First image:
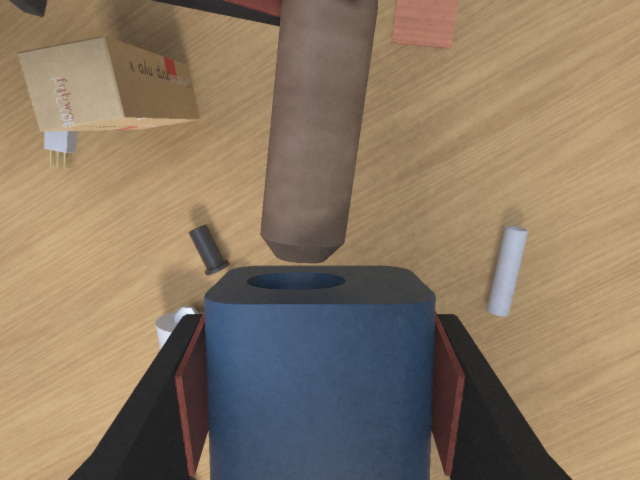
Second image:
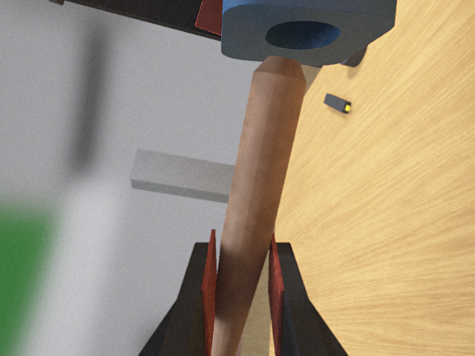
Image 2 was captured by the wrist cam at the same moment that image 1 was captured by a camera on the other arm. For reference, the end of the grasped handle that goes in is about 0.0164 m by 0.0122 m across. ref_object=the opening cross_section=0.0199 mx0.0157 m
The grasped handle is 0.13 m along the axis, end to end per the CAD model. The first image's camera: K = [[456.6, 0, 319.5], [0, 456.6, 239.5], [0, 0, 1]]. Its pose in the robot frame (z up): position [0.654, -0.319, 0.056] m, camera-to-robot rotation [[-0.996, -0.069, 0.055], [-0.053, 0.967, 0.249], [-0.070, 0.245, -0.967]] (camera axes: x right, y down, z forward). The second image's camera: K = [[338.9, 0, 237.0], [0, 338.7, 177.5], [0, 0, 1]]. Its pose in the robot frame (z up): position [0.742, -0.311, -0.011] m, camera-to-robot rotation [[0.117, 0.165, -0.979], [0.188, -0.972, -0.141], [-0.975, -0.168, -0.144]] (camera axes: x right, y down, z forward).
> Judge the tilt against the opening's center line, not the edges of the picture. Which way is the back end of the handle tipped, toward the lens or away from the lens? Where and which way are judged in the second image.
Away from the lens
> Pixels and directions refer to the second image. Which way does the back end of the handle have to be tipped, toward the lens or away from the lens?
Toward the lens
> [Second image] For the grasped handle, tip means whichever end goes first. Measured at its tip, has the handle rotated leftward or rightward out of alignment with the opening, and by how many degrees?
Rightward, 8°
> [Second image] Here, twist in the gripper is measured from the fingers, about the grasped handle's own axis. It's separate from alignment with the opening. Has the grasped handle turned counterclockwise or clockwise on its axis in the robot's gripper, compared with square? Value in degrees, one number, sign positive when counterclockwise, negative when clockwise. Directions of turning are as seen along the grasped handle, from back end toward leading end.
+12
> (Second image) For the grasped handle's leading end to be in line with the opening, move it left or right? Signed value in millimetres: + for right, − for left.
+3.4
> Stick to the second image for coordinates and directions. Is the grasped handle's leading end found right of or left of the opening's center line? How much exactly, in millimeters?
3.4 mm left
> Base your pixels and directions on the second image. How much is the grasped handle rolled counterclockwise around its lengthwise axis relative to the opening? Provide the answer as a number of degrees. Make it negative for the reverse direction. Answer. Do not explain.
+15
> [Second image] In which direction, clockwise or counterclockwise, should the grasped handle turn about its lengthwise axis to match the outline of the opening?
clockwise
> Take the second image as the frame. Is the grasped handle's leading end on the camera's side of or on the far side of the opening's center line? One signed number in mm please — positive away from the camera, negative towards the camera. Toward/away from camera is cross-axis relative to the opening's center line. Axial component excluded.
+0.3
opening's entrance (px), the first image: [296, 280]
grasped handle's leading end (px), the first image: [300, 257]
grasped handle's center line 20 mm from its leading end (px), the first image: [312, 152]
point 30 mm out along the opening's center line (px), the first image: [295, 128]
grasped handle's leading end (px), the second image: [284, 60]
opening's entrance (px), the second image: [301, 36]
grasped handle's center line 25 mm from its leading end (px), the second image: [262, 166]
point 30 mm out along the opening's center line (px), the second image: [290, 169]
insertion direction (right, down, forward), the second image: [0.06, -0.99, -0.10]
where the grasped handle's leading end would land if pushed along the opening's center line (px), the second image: [286, 37]
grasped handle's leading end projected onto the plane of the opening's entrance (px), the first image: [300, 283]
